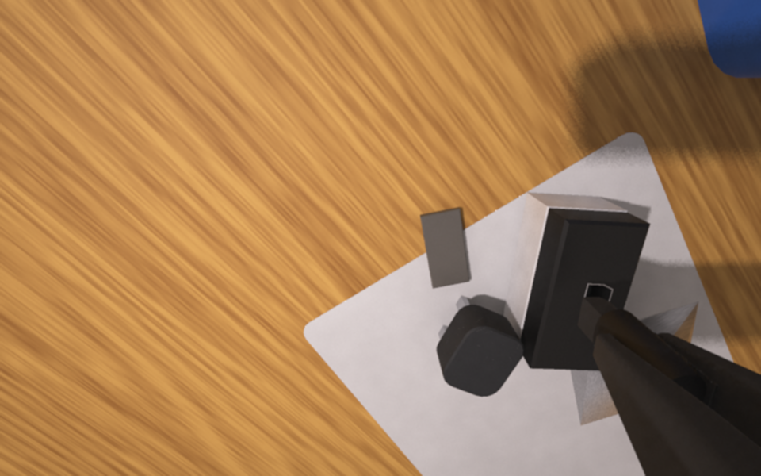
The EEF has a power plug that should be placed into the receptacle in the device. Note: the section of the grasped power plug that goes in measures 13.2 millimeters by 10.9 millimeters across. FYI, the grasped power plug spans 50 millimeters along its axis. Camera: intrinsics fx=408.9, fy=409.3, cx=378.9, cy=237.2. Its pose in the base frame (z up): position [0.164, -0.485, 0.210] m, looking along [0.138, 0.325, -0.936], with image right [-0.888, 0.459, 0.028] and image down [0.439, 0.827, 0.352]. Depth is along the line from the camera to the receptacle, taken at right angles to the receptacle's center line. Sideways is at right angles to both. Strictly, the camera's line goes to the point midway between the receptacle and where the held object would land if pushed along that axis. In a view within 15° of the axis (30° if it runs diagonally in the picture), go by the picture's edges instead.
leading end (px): (593, 310)
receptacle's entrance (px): (597, 298)
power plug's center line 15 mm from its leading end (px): (613, 331)
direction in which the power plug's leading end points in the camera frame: [-0.03, -0.35, 0.94]
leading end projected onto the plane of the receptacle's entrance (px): (569, 287)
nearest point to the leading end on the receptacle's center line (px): (623, 323)
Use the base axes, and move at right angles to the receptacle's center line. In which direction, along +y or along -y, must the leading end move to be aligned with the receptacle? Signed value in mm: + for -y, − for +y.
-12
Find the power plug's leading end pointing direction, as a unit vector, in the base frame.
[0.00, 0.00, -1.00]
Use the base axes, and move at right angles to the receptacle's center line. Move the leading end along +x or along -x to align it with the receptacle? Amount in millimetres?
10 mm -x
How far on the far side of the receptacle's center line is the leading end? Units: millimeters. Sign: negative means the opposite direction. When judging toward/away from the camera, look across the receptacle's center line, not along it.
-14
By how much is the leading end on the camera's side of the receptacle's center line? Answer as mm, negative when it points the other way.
+14
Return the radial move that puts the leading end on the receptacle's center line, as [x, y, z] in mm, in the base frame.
[-9.6, 11.7, 0.0]
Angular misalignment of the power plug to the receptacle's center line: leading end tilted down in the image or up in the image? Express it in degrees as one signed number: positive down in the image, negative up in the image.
0
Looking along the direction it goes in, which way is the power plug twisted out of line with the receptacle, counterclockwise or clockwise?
It's twisted 4° counterclockwise out of line.
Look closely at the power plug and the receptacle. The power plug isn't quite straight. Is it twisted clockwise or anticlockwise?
anticlockwise
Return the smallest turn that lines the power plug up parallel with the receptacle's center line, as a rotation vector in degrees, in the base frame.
[0, 0, 0]
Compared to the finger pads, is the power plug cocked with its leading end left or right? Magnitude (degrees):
0 degrees
